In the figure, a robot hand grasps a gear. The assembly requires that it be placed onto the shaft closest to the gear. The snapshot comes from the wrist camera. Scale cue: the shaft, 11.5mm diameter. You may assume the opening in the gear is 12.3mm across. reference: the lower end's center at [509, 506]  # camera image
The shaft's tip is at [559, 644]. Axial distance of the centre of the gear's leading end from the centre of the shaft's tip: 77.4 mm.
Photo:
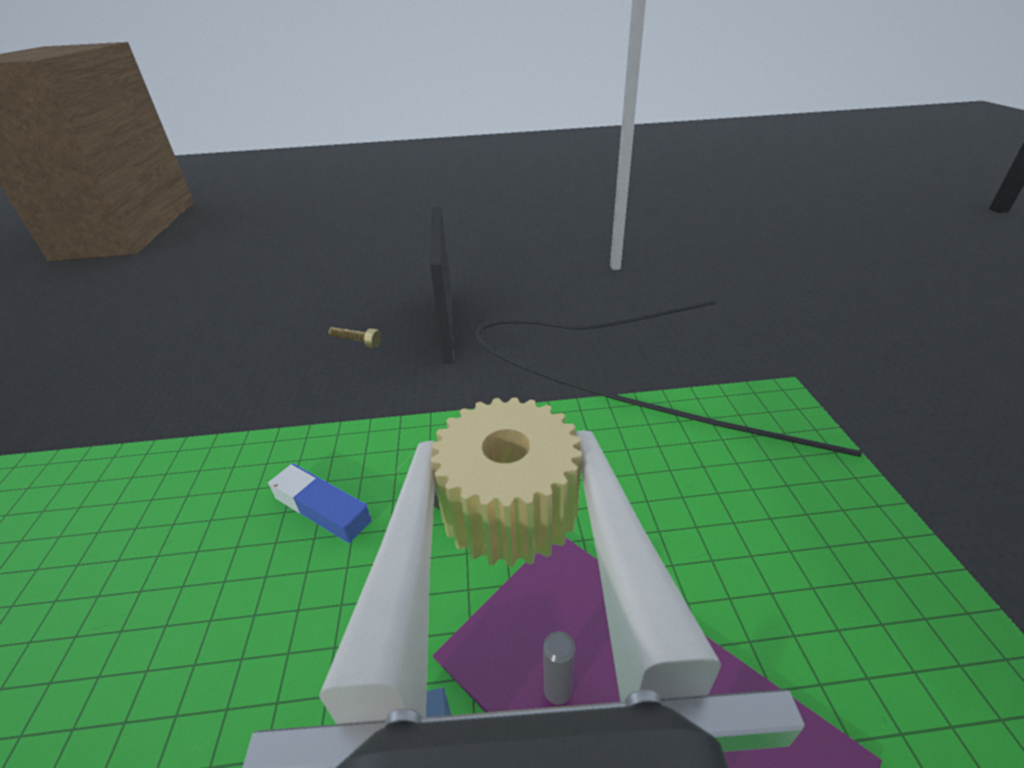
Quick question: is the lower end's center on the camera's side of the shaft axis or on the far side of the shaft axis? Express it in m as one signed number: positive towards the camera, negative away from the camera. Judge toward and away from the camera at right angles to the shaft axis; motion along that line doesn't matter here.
-0.001
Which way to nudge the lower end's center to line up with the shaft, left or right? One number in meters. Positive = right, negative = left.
+0.015
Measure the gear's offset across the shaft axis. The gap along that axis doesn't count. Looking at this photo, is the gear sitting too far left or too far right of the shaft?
It's sitting too far left.
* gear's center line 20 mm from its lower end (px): [506, 456]
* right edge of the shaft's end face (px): [570, 645]
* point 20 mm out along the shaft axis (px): [560, 617]
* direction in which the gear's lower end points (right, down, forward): [0.04, 0.79, 0.62]
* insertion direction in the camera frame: [0.04, 0.79, 0.62]
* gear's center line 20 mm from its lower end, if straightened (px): [506, 456]
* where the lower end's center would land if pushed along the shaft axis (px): [518, 640]
